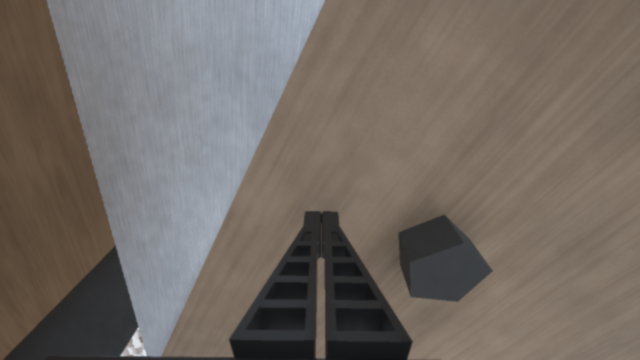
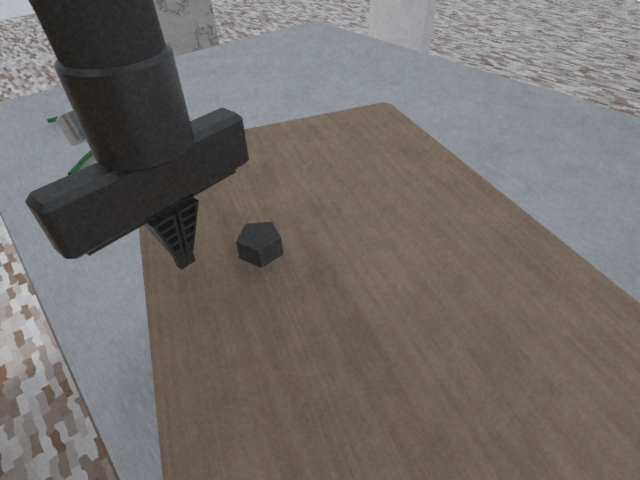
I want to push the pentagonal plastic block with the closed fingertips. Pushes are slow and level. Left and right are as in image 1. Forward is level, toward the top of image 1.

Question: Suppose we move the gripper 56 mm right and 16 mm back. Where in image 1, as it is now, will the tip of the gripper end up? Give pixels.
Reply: (433, 245)

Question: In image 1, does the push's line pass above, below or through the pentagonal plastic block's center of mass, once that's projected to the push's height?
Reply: Above it

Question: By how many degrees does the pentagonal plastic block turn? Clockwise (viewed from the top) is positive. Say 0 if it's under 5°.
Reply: 22

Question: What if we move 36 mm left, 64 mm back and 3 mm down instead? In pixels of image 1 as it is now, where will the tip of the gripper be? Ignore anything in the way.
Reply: (260, 301)

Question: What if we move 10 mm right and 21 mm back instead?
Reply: (340, 252)
